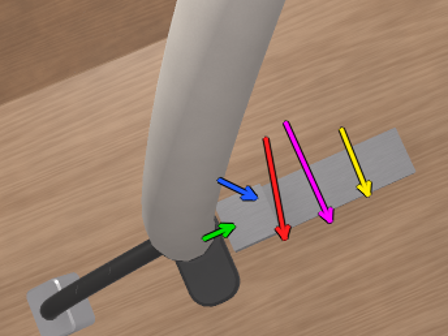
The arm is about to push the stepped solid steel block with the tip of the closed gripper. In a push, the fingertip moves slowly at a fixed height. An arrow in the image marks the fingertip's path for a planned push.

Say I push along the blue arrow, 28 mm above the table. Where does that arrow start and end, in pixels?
From [219, 180] to [254, 197]

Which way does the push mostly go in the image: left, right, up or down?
right

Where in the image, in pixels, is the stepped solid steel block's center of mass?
[292, 199]

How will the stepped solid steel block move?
It slides, and turns counterclockwise by about 10° (seen from above).
